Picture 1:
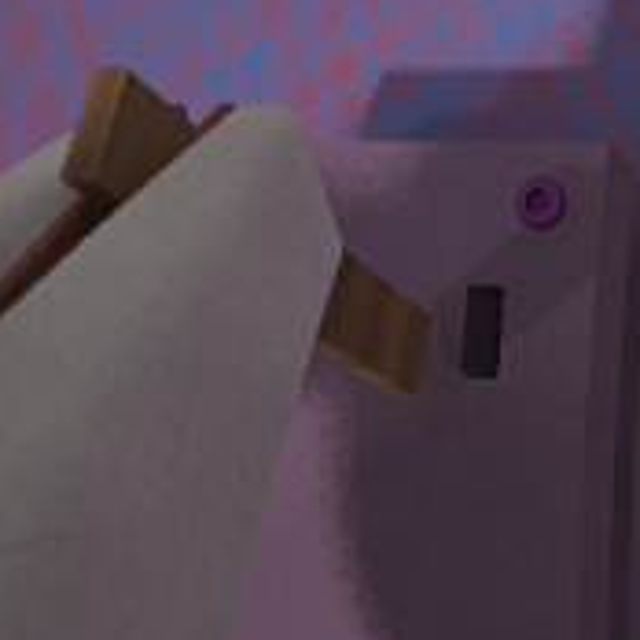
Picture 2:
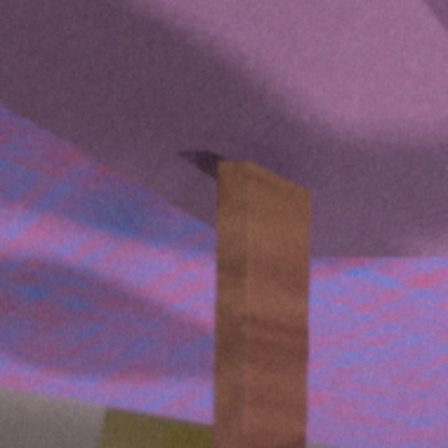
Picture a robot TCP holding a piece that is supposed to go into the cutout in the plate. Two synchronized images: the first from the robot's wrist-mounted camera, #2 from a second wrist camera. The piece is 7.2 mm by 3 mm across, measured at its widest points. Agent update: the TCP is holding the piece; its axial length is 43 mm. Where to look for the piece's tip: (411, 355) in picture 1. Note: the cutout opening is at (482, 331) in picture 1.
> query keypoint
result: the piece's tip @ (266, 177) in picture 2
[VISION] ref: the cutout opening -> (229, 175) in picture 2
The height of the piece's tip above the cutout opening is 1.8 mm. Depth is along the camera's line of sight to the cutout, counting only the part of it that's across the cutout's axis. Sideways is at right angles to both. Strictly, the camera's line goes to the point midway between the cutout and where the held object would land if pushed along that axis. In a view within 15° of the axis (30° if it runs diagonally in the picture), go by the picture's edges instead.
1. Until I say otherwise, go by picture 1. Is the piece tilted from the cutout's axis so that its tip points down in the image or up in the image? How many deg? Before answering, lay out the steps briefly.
Tip at (411, 355)
30 mm back along its center line: (212, 214)
If it were straight, that would be at (197, 290)
The difference has a component of 76.3 px up in the image
At about 15.4 px/mm, that's 76.3 / 15.4 = 5.0 mm
Its tail end leans asin(5.0 / 30) = 10° that way, so its tip points down in the image
Answer: Down, 10°
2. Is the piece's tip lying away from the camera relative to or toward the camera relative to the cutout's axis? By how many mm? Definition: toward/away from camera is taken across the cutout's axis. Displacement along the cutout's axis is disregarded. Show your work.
Picture 1: tip at (411, 355), cutout at (482, 331)
Picture 2: tip at (266, 177), cutout at (229, 175)
Let g be the gap along the axis, d the offset away from picture 1's camera, and s the offset downward in picture 1
s ≈ 3.7 mm
In picture 1 it looks 5.3 mm out along the axis: 0.46 g + 0.89 d - 0.03 s = 5.3
In picture 2 it looks -0.8 mm out along the axis: 0.91 g - 0.21 d - 0.35 s = -0.8
Solving: g = 1.7 mm, d = 5.2 mm
Answer: Away, 5.2 mm
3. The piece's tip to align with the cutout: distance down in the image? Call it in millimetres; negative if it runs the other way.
-3.7
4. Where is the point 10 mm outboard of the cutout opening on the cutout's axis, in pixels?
(427, 312)
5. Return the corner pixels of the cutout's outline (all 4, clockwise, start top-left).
(467, 283), (505, 285), (498, 379), (459, 377)
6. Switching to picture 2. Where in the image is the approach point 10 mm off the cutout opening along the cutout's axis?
(212, 275)
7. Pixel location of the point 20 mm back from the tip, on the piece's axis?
(262, 398)
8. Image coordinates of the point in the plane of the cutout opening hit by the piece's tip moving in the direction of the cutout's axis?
(269, 160)
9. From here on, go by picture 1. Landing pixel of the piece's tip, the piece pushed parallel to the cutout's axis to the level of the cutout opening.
(420, 357)
